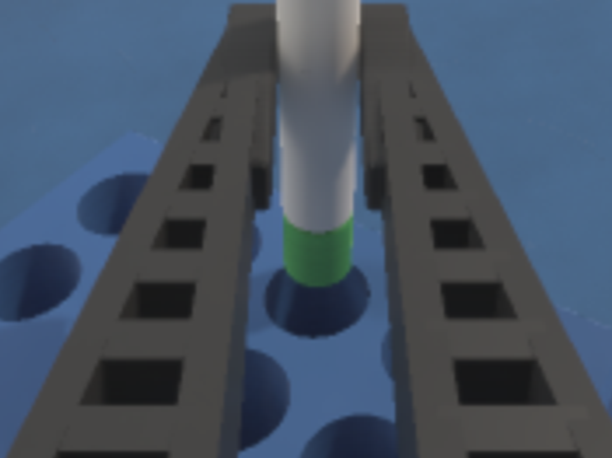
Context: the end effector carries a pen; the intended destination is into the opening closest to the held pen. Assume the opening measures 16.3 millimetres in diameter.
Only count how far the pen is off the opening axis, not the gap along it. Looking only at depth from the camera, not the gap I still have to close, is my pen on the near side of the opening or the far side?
It's on the far side.
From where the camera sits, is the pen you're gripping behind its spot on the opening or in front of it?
Behind
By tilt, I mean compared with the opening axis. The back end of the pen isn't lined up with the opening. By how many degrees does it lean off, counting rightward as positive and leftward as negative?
+4°
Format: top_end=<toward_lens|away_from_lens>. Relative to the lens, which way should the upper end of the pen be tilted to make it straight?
top_end=away_from_lens
